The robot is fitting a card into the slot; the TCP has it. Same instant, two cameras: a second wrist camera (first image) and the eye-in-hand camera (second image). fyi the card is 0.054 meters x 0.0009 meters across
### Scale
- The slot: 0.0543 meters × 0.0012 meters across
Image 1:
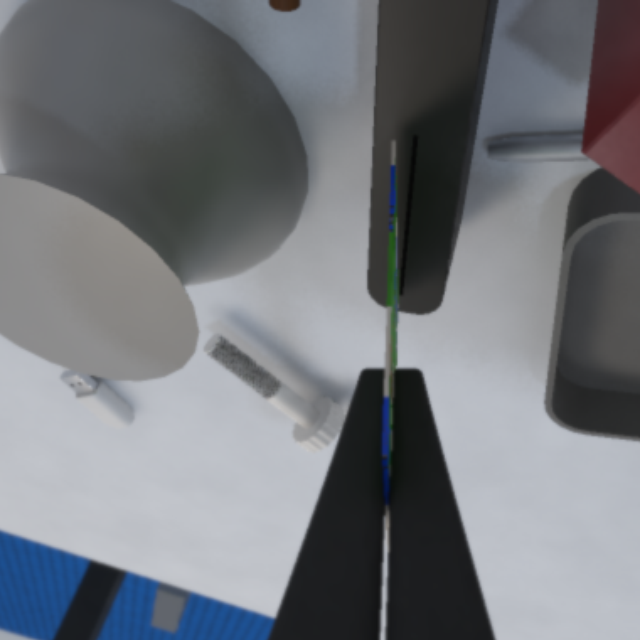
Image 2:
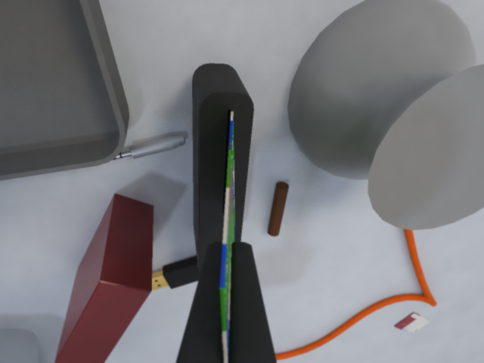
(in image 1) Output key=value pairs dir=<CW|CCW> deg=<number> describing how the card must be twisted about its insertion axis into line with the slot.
dir=CW deg=4
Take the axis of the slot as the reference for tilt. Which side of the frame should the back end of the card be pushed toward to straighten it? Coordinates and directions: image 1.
Left
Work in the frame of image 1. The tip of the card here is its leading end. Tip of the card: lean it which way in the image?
Right
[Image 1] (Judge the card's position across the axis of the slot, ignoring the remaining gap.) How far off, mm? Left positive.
3 mm
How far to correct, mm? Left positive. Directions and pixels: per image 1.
-3 mm
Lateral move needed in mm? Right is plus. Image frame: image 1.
3 mm
